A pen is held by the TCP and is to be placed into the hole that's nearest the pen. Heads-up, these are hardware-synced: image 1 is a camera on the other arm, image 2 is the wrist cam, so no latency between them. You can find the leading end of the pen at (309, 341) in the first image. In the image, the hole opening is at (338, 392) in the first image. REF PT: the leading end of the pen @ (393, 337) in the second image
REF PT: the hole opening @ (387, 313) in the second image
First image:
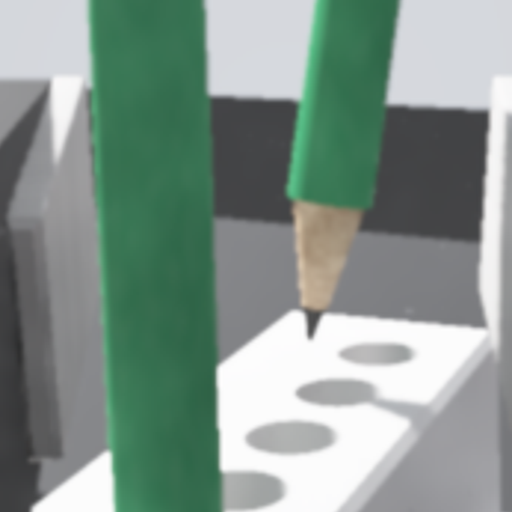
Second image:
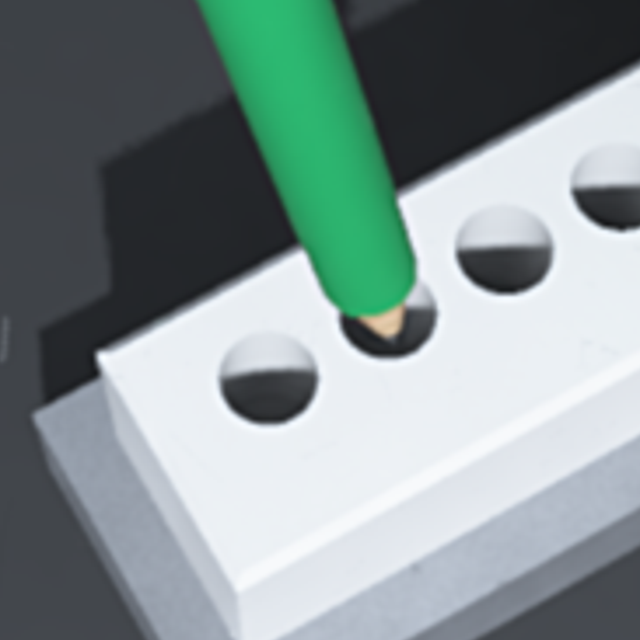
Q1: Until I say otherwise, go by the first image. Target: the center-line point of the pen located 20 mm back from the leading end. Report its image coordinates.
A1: (335, 163)

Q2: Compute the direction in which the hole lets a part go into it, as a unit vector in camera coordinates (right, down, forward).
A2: [0.03, 0.99, 0.17]

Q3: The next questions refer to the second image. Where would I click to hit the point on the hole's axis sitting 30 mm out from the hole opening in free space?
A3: (395, 191)

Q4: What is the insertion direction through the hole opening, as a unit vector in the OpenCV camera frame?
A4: [0.06, 0.40, 0.92]

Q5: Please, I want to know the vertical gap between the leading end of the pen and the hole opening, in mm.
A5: 5

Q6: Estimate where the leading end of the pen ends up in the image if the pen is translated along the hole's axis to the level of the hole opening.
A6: (391, 354)

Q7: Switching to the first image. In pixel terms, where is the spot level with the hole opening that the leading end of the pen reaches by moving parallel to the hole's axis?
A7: (310, 382)

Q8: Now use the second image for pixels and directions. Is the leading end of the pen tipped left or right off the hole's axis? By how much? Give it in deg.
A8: 10° right

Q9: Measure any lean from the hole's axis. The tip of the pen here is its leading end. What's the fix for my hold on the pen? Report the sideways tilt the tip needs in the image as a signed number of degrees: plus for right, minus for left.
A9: -10°

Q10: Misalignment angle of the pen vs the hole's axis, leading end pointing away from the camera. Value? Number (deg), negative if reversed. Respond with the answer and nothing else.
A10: -2

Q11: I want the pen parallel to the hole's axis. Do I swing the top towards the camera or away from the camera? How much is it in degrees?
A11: 2° towards

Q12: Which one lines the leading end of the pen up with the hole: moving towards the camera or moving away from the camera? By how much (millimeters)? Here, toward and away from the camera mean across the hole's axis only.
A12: 4 mm away

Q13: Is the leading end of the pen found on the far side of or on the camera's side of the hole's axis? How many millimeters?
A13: 4 mm to the camera's side
